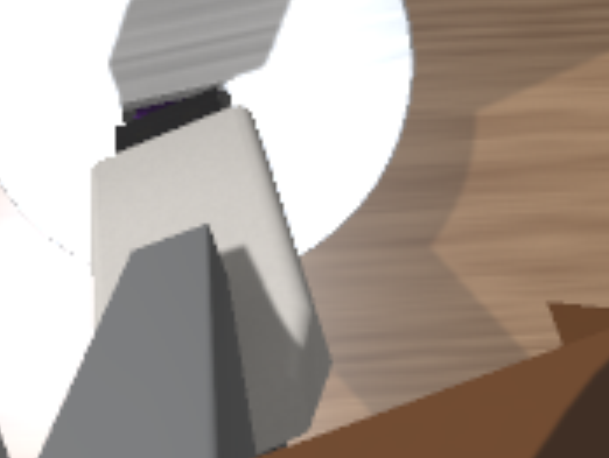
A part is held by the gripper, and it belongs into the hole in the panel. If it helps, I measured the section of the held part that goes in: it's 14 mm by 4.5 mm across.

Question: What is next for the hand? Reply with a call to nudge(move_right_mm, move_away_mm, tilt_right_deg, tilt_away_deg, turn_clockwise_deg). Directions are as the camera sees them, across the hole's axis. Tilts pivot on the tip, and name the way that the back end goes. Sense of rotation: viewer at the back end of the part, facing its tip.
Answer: nudge(1.0, 0.5, -5, -4, 9)
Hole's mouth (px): (178,117)
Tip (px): (170,121)
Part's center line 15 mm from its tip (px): (182,189)
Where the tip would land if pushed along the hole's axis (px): (170,113)
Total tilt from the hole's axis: 6 degrees
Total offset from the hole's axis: 1.1 mm
